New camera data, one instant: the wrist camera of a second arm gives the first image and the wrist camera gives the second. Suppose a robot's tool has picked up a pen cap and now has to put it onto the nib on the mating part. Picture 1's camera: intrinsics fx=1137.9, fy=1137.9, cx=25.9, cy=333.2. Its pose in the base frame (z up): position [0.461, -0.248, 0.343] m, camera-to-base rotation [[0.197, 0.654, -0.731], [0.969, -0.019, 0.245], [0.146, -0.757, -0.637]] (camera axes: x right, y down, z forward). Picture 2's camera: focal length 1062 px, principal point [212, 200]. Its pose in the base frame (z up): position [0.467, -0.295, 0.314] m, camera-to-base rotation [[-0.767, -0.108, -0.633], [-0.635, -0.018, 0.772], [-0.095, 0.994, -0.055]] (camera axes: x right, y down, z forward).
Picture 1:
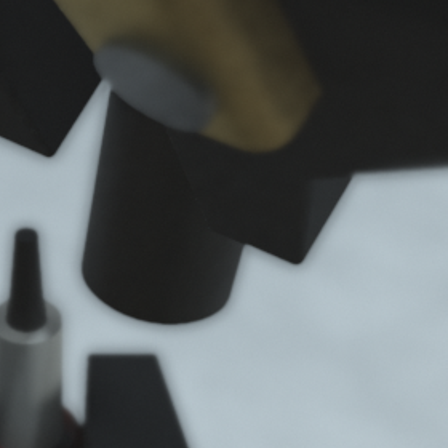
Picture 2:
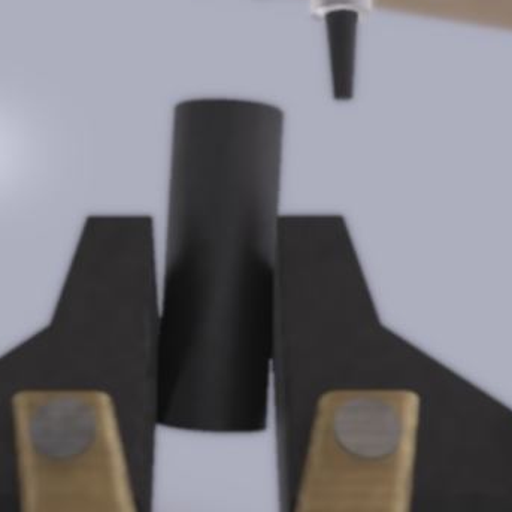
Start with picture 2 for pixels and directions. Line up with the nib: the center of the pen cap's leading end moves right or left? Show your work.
Leading end at [229, 107], nib at [343, 98]
Gap along the axis ≈ 0.7 mm
Pushed straight on, it lands at [229, 100]
Its miss has a component of 114.1 px left
Scale that way ≈ 11.19 px/mm
Offset = 114.1 / 11.19 = 10.2 mm
Final answer: right
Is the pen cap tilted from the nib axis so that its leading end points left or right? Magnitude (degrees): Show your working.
Leading end at [229, 107]
20 mm back along its center line: [216, 331]
If it were straight, that would be at [230, 331]
The difference has a component of 15.0 px left
At about 11.42 px/mm, that's 15.0 / 11.42 = 1.3 mm
Its back end leans asin(1.3 / 20) = 4° that way, so its leading end points right
Final answer: right, 4°
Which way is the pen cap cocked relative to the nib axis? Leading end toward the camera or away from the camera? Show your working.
If it were straight, the pen cap would be seen about 75° from end-on
It's seen about 80° from end-on
Its back end leans 80 - 75 = 5° away from the camera, so its leading end points toward the camera
Final answer: toward
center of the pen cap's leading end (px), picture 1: [155, 280]
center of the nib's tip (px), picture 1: [26, 233]
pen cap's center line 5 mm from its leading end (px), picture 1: [169, 216]
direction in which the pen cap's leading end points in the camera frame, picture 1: [-0.10, 0.76, 0.64]
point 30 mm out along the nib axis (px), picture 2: [351, 442]
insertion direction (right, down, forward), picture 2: [0.00, -0.99, 0.17]
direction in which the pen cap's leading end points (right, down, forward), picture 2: [0.06, -1.00, 0.08]
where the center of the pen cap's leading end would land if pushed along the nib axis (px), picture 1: [154, 287]
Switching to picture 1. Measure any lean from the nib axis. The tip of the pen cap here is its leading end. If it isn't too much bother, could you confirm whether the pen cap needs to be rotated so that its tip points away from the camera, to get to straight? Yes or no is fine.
Yes
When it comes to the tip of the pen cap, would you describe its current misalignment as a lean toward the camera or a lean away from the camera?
Toward
